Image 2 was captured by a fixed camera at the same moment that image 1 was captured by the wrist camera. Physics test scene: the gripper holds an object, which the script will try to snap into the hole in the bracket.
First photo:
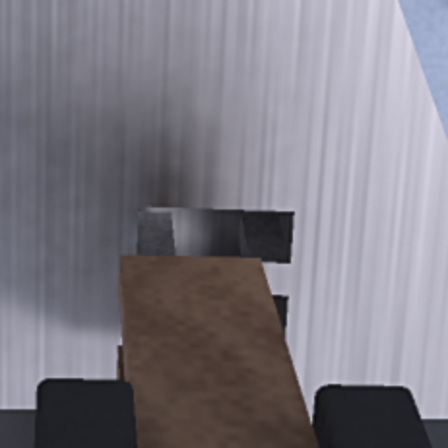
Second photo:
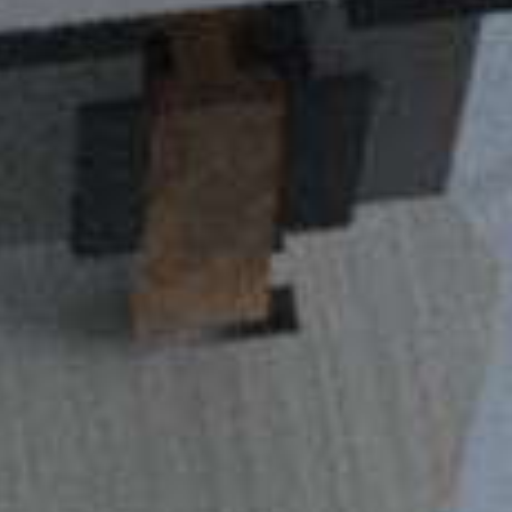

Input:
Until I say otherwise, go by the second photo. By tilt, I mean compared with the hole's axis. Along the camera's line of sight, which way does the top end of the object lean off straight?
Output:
Away from the camera
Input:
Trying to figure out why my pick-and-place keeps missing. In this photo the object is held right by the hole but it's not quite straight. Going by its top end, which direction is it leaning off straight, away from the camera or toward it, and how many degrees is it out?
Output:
Away from the camera, 4°
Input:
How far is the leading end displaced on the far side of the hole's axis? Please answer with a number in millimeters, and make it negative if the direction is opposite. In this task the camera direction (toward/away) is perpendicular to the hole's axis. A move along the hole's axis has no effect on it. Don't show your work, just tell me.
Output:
-1.7
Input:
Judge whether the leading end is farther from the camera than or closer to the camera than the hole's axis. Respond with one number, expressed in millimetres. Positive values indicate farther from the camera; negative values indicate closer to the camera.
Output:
-1.7
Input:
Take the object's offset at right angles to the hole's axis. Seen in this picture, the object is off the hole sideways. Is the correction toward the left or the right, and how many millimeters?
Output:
Toward the right, 2.2 mm
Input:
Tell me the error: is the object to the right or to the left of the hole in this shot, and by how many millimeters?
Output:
To the left, 2.2 millimeters
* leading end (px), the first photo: (187, 320)
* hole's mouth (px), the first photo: (212, 277)
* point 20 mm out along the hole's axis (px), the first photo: (238, 441)
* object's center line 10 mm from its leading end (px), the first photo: (200, 393)
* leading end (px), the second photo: (192, 270)
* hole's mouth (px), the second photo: (216, 276)
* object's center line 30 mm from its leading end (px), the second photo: (200, 87)
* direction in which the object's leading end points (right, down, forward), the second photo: [-0.02, 0.52, 0.85]
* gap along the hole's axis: 4.5 mm
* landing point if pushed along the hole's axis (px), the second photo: (192, 292)
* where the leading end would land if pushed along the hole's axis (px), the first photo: (183, 288)
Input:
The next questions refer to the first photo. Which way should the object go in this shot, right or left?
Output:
It should go right.
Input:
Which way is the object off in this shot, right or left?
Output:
It's off to the left.
